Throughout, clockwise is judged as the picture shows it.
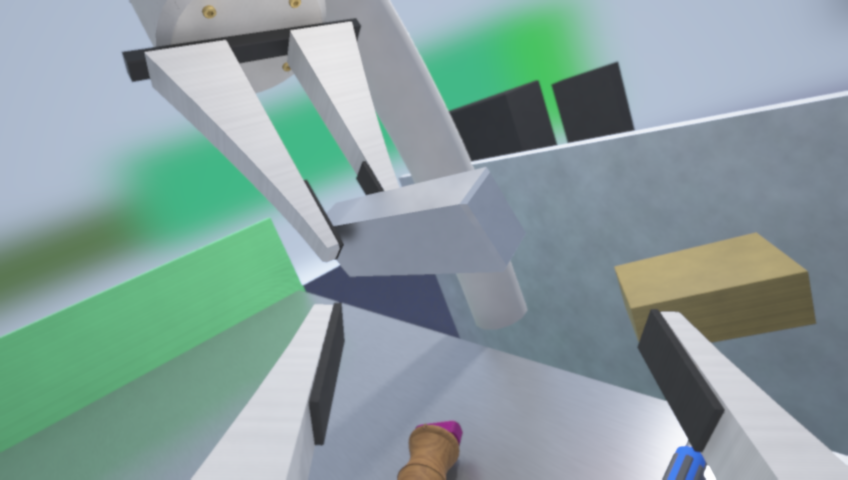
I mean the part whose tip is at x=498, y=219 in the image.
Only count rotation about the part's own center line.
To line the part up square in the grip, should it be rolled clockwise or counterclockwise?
clockwise
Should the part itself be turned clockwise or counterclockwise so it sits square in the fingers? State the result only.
clockwise
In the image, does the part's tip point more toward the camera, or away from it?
toward
